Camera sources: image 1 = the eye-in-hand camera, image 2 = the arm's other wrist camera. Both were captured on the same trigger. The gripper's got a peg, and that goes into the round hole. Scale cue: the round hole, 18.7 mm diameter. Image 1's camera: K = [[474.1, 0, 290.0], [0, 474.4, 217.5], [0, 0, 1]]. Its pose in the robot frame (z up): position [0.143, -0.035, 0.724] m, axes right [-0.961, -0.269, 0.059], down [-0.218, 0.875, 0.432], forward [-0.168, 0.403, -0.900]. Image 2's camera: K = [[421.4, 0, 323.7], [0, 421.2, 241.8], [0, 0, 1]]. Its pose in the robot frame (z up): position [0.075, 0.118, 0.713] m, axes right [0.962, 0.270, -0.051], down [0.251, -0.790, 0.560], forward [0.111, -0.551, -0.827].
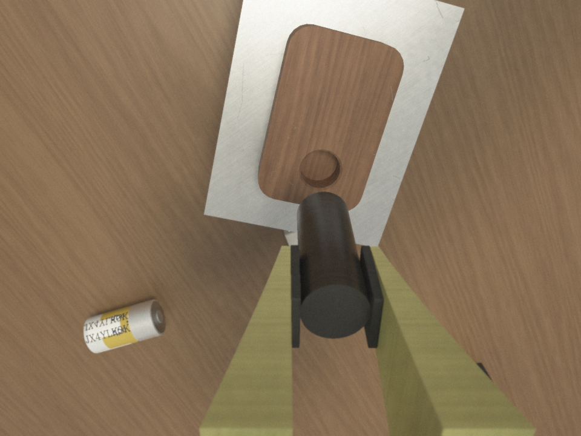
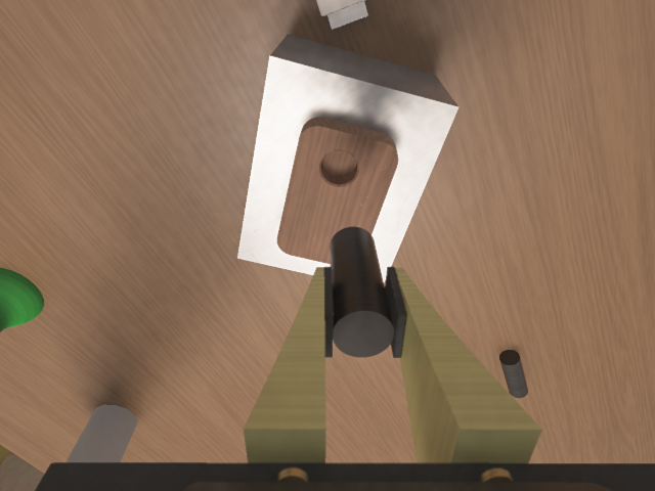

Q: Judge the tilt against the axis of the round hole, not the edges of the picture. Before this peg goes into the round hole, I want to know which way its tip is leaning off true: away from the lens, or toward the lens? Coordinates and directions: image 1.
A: Toward the lens

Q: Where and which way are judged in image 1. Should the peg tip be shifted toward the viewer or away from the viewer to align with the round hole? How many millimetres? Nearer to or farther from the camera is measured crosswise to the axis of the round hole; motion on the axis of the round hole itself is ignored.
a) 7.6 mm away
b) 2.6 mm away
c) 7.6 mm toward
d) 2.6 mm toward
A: a

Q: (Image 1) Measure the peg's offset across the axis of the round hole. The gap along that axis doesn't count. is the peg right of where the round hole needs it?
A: no

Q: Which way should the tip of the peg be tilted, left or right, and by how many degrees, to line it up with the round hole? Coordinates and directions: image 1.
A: Left, 4 degrees
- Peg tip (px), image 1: (322, 214)
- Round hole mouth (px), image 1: (320, 170)
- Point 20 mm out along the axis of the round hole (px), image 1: (326, 186)
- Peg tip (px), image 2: (352, 246)
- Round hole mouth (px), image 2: (339, 168)
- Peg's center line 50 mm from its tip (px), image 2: (363, 332)
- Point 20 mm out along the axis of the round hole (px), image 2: (338, 186)
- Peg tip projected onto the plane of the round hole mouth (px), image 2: (351, 179)
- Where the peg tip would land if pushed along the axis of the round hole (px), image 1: (306, 158)

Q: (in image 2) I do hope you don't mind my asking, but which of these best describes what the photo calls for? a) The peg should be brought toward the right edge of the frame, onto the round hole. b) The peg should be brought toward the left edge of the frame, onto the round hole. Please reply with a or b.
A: b

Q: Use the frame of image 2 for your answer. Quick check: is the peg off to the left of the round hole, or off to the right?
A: It's off to the right.
